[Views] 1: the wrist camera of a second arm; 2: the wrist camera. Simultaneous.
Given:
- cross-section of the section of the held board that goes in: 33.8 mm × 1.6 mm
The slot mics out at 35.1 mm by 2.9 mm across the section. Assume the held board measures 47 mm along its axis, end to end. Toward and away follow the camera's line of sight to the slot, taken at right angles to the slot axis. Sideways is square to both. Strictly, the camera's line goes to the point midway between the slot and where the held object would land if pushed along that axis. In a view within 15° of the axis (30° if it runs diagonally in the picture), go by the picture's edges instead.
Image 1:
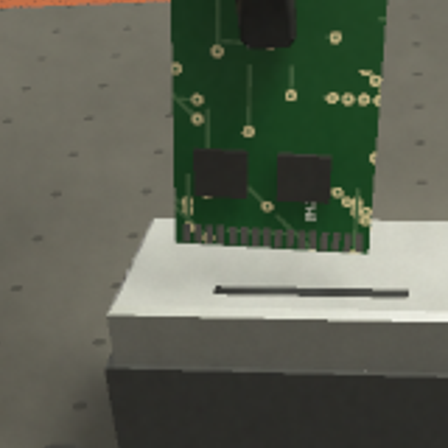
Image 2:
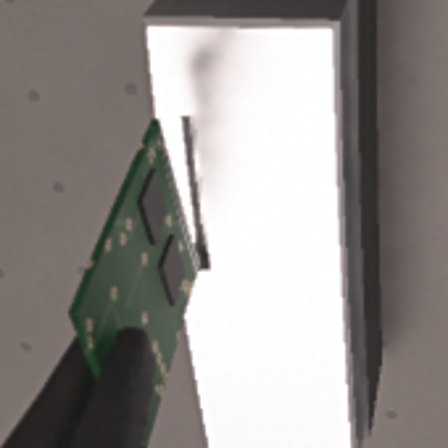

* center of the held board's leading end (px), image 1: (272, 246)
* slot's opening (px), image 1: (310, 292)
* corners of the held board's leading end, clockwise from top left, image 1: (176, 238), (368, 250), (368, 254), (175, 243)
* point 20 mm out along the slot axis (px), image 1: (303, 191)
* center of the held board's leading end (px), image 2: (177, 195)
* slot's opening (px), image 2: (196, 196)
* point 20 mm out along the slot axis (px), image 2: (168, 258)
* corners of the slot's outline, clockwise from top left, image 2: (179, 114), (194, 114), (212, 271), (199, 270)
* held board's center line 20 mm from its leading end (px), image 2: (149, 270)
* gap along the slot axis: 9.3 mm
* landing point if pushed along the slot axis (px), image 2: (190, 168)
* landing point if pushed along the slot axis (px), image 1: (276, 292)
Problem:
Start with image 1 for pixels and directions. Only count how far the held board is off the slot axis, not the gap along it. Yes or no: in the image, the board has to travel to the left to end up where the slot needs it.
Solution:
No
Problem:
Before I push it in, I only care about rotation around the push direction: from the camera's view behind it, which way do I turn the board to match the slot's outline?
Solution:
Clockwise
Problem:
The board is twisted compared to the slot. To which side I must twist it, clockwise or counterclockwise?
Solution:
Clockwise
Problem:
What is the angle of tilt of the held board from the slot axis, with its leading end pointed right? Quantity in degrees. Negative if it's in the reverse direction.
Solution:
-5.7
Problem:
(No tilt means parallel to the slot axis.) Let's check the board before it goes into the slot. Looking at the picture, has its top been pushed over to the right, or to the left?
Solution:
Right
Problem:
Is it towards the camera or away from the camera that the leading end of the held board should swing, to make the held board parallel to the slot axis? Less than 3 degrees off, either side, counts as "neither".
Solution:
neither
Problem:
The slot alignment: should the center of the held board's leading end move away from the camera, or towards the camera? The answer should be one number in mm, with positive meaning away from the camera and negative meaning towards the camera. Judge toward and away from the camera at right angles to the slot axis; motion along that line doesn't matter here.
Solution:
-0.7
